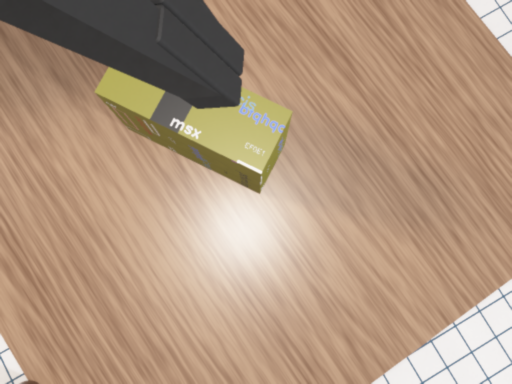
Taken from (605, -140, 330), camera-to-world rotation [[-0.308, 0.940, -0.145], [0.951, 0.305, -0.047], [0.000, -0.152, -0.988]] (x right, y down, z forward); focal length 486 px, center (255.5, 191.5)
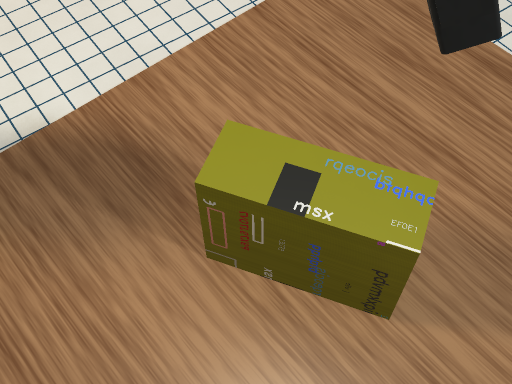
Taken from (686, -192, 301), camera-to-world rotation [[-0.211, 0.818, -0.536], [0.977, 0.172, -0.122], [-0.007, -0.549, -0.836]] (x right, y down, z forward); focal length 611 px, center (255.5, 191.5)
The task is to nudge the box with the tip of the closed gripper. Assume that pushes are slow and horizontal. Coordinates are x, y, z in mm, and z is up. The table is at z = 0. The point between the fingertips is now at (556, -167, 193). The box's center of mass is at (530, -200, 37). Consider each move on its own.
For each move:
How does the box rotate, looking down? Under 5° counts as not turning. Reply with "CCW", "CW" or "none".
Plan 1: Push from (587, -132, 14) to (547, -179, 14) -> CCW
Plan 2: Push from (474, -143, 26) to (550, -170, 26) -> CW
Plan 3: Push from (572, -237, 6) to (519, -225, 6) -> CW
